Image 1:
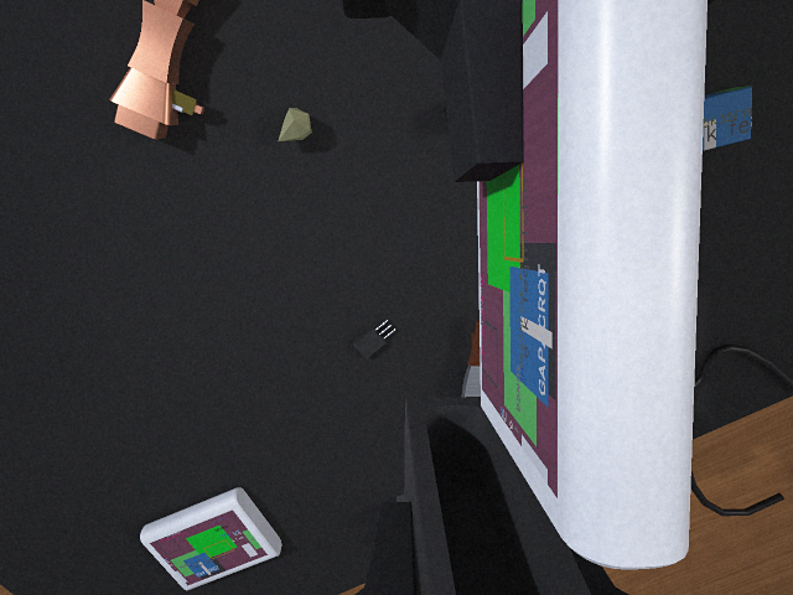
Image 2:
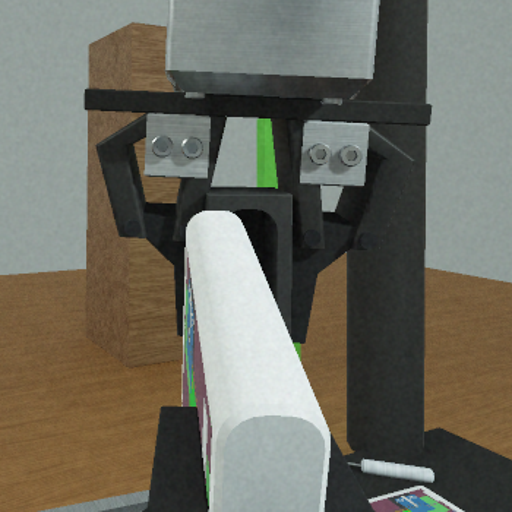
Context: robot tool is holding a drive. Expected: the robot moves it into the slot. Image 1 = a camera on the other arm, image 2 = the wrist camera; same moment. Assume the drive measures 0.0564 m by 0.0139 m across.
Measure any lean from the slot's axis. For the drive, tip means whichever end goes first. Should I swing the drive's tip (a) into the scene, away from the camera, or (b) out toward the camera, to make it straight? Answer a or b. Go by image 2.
a
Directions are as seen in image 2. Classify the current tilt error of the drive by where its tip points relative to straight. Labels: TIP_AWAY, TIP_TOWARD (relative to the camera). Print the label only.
TIP_TOWARD
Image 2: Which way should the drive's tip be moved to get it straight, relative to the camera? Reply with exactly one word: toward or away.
away
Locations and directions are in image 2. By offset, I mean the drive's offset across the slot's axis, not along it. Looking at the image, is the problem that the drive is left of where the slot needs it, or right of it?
It's left of it.
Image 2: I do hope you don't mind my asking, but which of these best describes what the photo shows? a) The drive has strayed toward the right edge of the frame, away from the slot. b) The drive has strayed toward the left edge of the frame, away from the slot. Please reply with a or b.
b
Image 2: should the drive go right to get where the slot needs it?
yes
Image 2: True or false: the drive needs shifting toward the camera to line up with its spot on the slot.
False
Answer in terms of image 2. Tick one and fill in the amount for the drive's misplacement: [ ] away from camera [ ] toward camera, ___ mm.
Toward camera, 6.2 mm
